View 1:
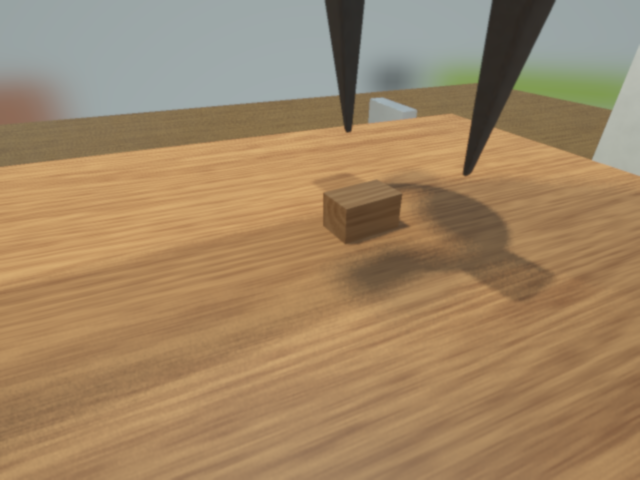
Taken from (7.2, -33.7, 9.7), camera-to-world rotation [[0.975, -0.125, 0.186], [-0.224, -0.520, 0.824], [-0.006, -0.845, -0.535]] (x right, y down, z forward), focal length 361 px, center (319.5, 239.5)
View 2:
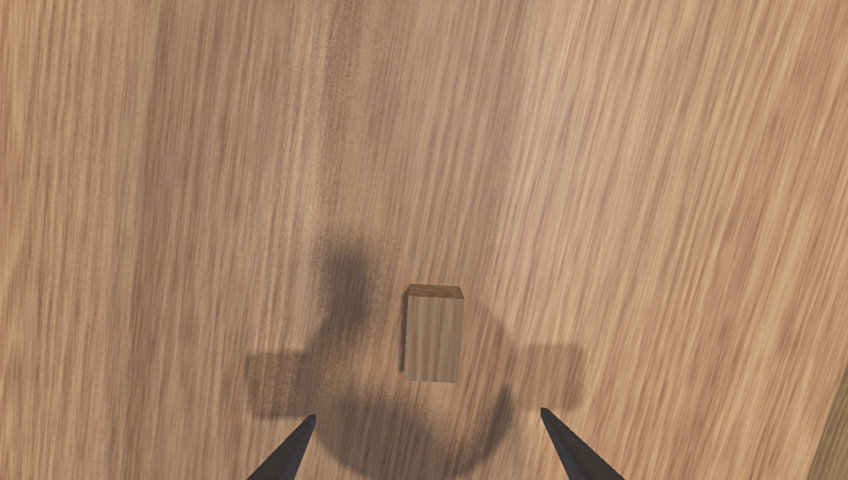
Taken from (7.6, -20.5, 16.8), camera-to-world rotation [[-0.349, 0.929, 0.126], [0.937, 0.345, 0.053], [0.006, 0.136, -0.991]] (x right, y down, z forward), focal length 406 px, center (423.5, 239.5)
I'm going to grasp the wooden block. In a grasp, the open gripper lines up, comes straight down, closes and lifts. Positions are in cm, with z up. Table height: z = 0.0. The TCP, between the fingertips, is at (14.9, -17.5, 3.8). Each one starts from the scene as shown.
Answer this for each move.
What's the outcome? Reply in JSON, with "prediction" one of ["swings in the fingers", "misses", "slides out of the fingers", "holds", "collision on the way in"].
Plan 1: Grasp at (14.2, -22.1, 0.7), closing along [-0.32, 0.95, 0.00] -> {"prediction": "collision on the way in"}
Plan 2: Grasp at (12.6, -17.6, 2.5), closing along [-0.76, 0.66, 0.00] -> {"prediction": "misses"}
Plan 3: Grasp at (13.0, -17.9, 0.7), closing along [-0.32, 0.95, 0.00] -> {"prediction": "holds"}
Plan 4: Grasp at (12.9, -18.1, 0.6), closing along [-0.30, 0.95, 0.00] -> {"prediction": "holds"}
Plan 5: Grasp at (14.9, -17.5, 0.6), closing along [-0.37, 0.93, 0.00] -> {"prediction": "slides out of the fingers"}
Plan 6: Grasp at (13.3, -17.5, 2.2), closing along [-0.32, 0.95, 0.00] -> {"prediction": "misses"}
